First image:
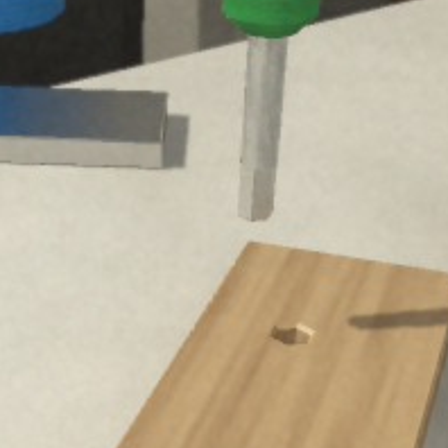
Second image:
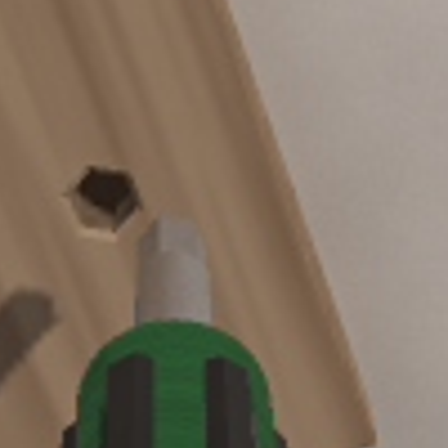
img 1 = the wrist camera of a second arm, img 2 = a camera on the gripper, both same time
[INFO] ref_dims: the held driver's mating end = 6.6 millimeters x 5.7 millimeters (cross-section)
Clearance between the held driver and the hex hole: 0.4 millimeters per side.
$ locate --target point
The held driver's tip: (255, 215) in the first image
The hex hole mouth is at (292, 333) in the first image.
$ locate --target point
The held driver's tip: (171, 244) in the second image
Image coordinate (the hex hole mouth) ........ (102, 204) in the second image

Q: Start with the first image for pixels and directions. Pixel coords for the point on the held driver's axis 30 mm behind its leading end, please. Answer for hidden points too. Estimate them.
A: (267, 46)
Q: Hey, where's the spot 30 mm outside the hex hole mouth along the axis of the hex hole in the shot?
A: (307, 185)
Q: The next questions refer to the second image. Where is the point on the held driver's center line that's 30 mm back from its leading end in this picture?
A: (173, 378)
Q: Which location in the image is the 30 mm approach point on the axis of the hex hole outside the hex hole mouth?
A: (94, 317)
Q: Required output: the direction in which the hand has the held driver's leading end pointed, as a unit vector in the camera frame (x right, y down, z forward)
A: [0.01, -0.44, 0.90]
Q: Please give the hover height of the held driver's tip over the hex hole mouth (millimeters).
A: 23.9 mm
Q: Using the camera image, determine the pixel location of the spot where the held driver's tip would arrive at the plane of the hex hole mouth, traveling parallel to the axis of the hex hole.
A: (170, 160)
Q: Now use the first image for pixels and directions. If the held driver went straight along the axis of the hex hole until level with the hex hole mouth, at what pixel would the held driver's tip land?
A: (246, 331)
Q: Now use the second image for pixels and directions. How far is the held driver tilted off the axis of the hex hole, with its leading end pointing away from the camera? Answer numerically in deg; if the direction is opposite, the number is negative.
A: 0.0
